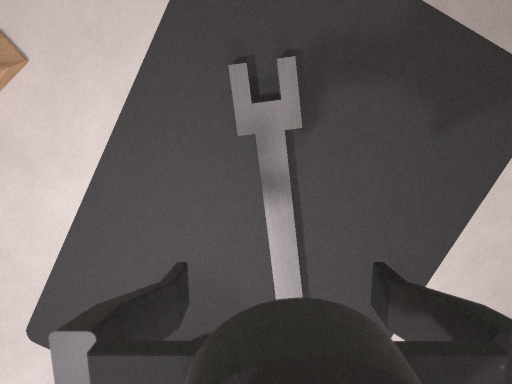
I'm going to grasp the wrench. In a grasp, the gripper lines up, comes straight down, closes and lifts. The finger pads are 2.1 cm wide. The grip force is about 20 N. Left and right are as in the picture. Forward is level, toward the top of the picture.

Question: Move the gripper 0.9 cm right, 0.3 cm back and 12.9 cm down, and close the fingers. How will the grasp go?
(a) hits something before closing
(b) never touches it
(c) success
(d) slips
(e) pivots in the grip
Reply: c

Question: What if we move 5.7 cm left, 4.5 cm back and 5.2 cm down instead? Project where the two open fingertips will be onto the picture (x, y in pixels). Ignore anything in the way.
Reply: [121, 311] and [250, 311]

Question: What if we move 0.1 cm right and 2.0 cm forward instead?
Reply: [188, 243] and [375, 243]

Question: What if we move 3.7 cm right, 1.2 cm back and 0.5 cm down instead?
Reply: [269, 303] and [444, 303]
